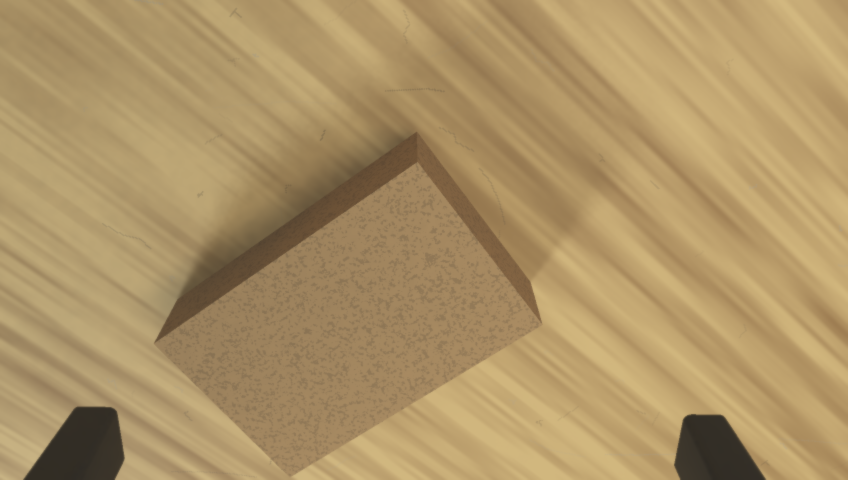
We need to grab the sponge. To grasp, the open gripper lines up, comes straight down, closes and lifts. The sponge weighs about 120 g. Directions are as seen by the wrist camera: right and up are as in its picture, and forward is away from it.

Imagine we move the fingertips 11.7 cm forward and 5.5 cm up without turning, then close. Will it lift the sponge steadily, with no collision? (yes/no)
no

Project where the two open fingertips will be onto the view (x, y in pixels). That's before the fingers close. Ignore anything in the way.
[274, 139] and [548, 145]

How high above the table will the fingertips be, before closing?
0.6 cm
